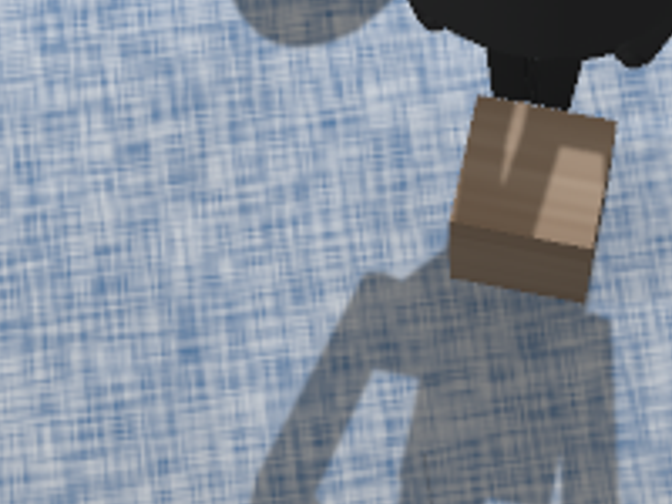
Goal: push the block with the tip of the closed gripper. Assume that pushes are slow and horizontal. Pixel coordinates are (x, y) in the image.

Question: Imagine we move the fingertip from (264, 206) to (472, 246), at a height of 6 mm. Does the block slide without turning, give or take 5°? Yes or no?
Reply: No
